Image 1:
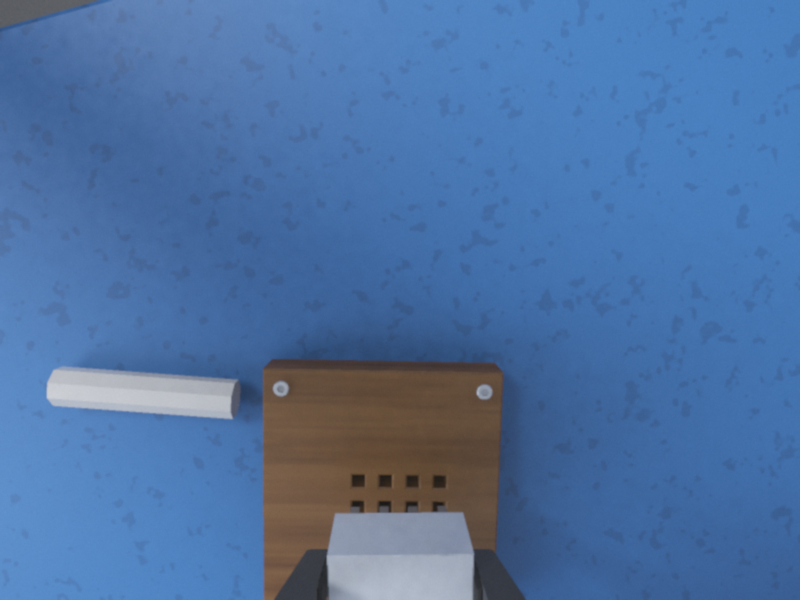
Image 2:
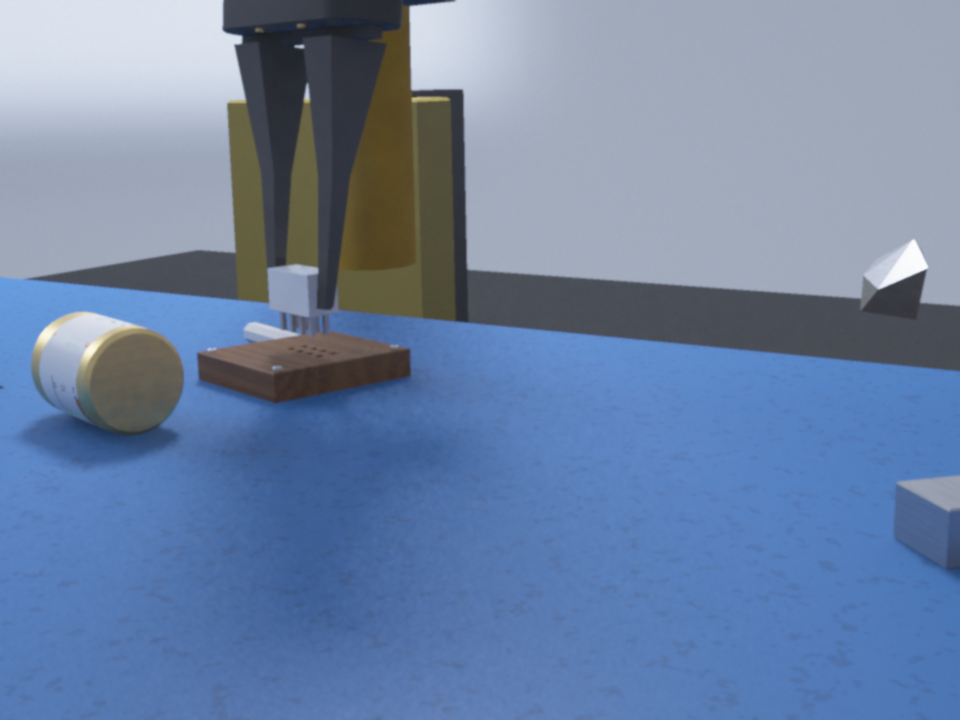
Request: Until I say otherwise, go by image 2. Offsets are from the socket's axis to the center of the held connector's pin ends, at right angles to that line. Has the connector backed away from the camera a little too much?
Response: No

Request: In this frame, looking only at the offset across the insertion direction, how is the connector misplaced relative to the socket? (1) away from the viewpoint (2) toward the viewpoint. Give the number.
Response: 2

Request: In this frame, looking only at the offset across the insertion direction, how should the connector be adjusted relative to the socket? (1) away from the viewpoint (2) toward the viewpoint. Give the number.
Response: 1

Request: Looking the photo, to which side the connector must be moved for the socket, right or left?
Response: Right

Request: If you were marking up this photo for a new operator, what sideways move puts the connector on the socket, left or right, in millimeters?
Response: Right, 3.4 mm
